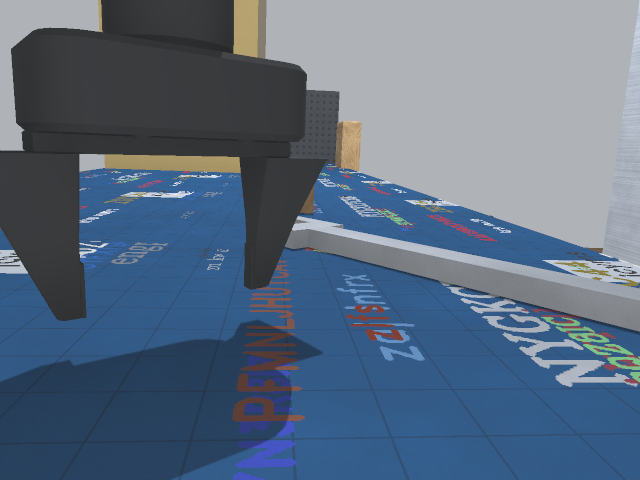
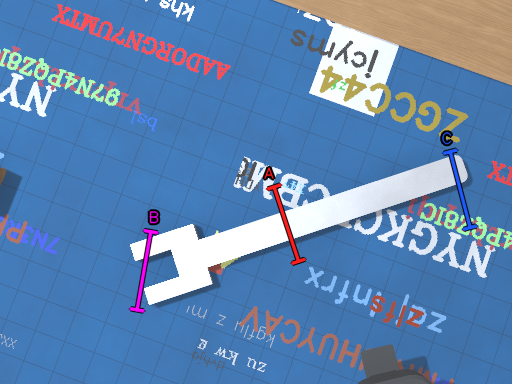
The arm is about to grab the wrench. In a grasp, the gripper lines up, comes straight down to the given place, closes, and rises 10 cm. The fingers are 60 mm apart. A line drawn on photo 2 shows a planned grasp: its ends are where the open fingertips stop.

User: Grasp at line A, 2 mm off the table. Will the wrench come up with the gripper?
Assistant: Yes
